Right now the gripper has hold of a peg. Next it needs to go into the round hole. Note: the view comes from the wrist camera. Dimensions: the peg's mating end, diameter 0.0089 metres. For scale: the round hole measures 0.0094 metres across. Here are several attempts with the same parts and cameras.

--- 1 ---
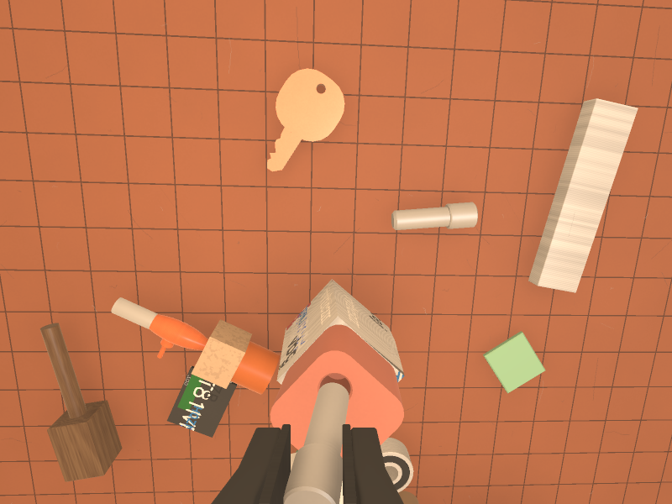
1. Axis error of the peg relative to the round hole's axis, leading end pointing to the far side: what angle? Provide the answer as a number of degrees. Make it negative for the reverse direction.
-10

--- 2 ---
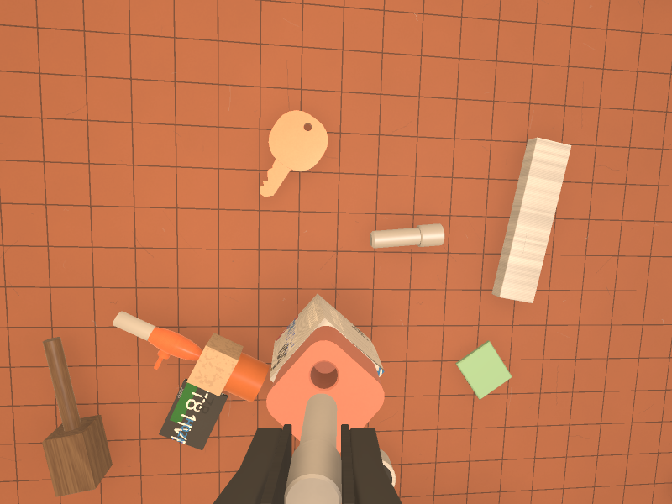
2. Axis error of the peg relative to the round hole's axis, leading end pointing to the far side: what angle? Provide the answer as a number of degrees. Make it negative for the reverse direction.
-6
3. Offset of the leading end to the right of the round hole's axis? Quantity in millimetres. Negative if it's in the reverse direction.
0.1

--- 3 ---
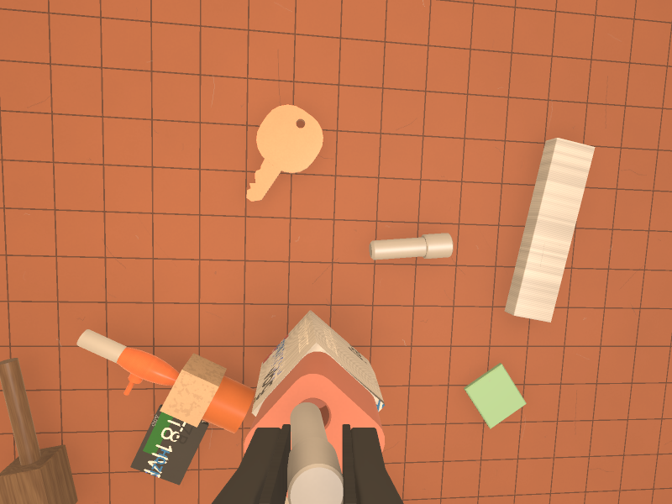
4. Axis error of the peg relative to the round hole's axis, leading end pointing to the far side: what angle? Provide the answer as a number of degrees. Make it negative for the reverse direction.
1
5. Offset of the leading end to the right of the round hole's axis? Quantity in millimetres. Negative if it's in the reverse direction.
-2.1

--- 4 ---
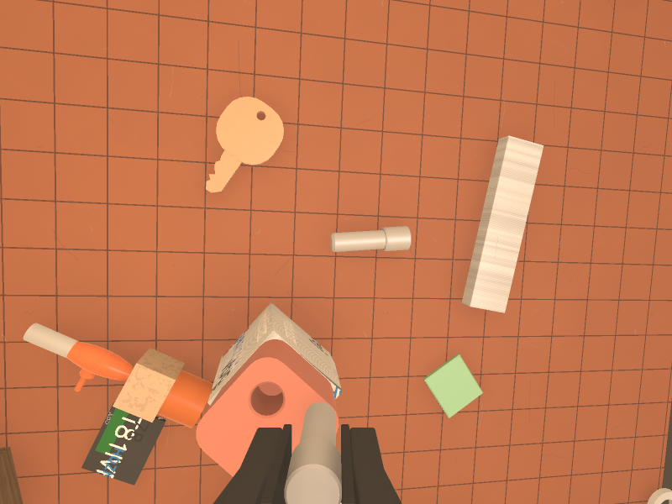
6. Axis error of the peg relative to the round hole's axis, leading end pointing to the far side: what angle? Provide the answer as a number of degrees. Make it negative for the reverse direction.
-1
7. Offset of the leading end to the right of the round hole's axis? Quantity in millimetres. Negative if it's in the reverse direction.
15.7

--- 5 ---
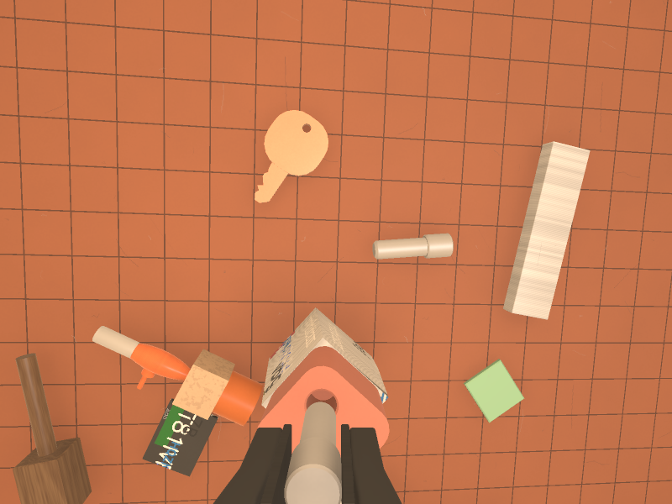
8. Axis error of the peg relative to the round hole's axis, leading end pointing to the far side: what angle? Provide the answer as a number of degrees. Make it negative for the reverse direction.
0
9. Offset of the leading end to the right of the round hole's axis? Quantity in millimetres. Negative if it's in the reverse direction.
0.0

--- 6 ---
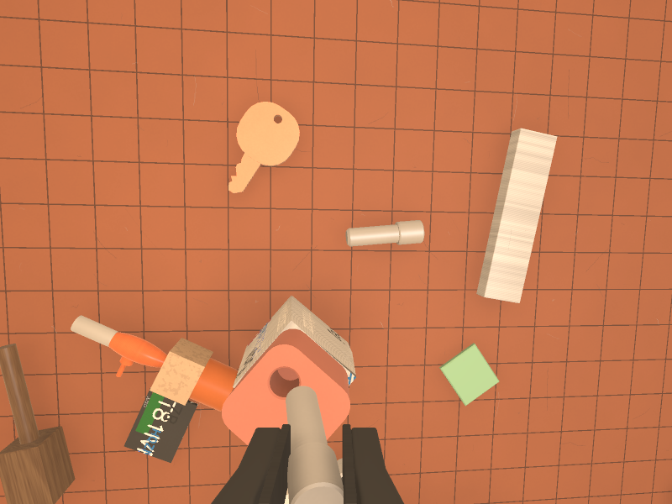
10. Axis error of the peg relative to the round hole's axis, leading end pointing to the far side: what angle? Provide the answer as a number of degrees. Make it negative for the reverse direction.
-10
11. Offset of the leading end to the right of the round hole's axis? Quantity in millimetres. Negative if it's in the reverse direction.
6.1
